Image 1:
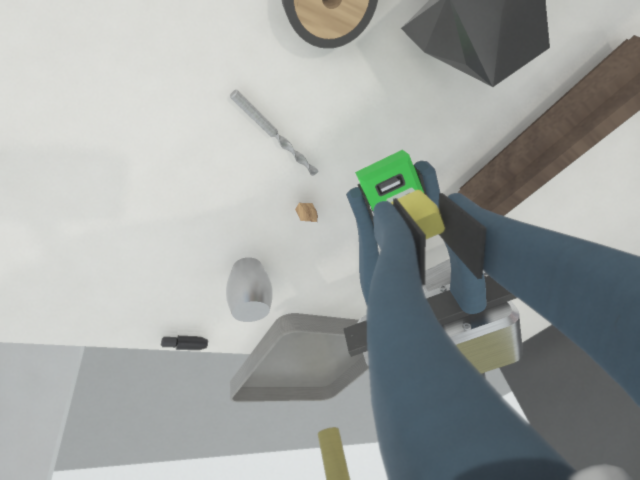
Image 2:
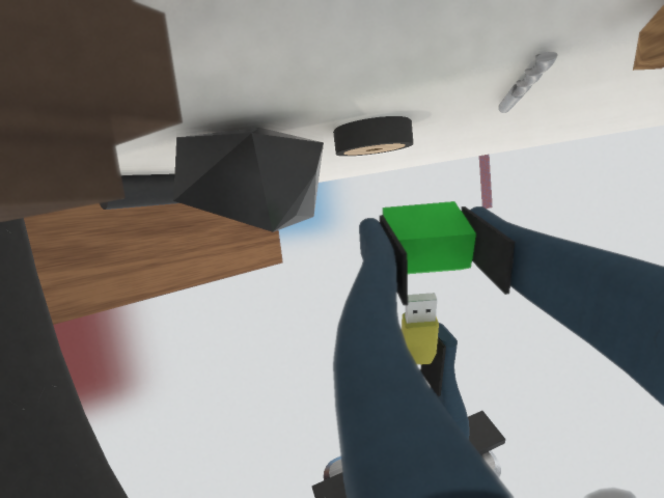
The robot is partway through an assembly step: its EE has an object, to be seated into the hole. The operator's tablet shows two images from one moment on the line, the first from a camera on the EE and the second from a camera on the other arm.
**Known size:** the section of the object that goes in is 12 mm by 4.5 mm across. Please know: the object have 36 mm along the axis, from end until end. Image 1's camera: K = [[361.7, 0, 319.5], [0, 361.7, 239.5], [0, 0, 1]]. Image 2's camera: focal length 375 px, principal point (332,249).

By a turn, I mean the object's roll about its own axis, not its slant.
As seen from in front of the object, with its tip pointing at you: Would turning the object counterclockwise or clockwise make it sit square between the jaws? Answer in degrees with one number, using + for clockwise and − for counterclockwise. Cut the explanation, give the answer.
-20
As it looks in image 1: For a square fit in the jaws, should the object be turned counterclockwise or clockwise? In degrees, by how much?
20° clockwise
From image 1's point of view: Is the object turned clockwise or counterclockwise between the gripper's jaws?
Counterclockwise
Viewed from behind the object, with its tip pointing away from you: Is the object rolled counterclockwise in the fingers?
Yes
